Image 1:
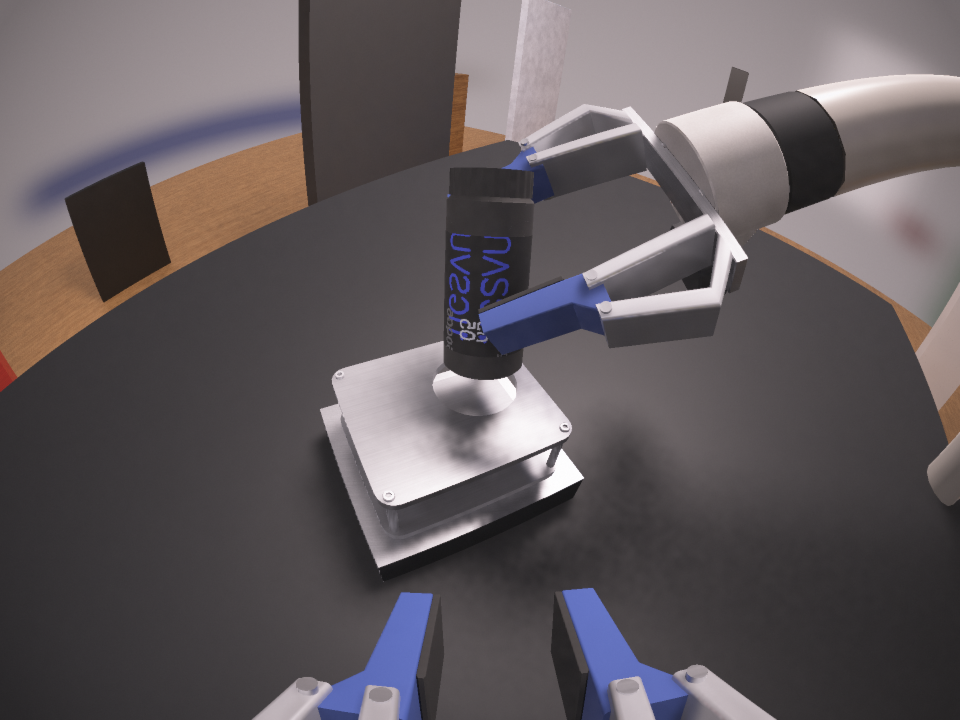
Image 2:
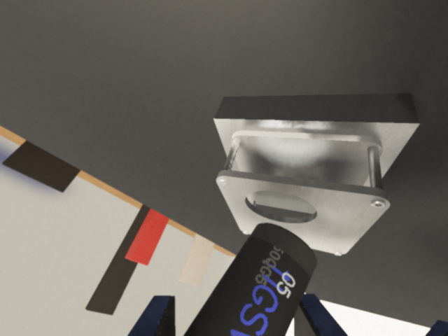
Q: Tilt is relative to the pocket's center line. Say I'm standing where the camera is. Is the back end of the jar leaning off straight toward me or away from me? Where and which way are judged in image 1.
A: Away
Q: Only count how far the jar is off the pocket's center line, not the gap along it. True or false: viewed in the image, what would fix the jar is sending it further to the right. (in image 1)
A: False
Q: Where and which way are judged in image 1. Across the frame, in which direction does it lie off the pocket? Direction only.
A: right
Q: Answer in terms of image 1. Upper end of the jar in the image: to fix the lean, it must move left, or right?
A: right
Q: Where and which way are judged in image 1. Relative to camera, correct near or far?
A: Far
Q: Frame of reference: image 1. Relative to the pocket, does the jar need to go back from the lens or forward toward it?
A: Back from the lens, 6.6 mm.
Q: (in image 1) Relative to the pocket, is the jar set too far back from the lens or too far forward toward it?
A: Too far forward toward the lens, 6.6 mm.
